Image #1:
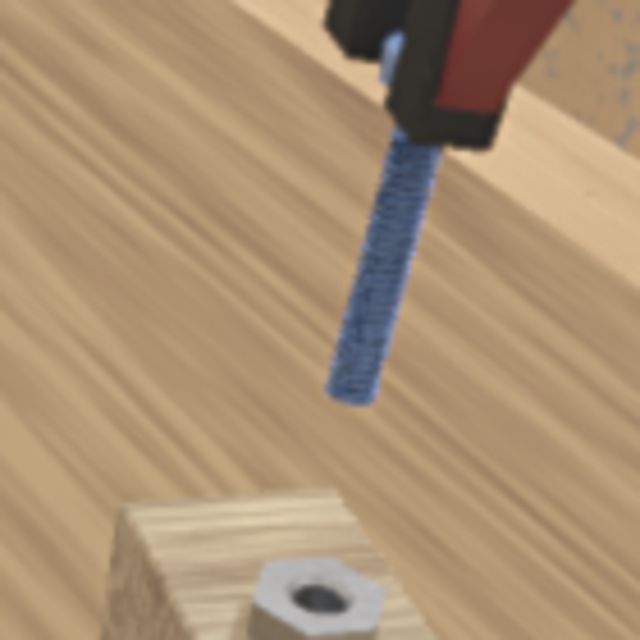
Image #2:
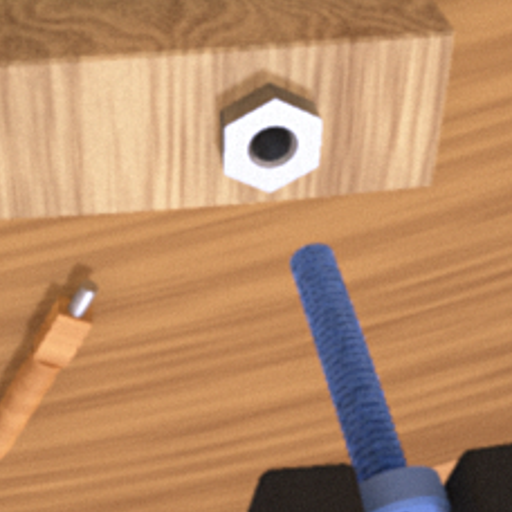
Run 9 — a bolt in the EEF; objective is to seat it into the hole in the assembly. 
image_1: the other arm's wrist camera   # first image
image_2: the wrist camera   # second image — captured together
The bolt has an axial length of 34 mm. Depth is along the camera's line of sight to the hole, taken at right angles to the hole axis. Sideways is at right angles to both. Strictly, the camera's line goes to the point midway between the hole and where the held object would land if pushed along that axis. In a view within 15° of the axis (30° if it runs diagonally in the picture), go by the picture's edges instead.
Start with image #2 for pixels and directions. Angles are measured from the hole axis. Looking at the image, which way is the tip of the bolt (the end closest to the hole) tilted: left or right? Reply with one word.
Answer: left

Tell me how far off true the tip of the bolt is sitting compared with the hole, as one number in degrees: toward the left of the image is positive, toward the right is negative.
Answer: 2°

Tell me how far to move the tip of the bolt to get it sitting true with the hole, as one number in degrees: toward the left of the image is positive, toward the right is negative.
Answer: -2°

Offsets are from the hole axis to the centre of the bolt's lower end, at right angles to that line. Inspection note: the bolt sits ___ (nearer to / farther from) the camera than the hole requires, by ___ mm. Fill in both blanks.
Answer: Nearer to, 1 mm

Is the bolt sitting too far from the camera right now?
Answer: No

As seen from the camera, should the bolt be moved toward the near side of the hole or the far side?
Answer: far

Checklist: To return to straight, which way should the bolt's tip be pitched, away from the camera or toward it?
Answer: The tip should be pitched 7° away from the camera.

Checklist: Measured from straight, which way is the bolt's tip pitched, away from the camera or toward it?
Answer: The tip is pitched 7° toward the camera.

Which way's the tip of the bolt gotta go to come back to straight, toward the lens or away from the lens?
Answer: Away
